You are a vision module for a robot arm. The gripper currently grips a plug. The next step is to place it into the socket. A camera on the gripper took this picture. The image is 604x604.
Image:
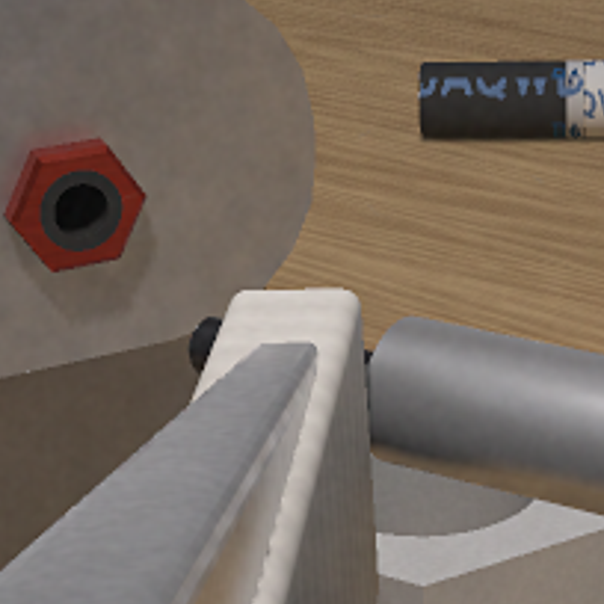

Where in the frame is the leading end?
(201, 344)
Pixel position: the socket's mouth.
(81, 210)
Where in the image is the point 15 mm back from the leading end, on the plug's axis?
(416, 392)
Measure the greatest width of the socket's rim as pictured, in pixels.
56 px
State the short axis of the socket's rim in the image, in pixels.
52 px
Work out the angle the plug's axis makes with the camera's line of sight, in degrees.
54 degrees
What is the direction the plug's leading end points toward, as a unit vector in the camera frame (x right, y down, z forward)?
[-0.86, -0.19, 0.47]
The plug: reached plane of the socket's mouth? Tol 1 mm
no
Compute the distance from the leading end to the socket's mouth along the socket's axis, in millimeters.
25 mm
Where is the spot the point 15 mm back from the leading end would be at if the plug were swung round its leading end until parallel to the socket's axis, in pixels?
(298, 444)
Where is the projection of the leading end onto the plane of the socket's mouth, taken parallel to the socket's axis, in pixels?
(76, 215)
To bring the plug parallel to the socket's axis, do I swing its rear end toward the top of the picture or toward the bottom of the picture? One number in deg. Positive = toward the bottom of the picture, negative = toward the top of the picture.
1
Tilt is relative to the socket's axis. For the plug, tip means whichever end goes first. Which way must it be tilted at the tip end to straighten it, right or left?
right
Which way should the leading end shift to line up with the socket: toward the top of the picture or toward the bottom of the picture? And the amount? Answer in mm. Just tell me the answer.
0 mm
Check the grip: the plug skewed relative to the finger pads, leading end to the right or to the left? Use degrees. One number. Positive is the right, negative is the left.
-63
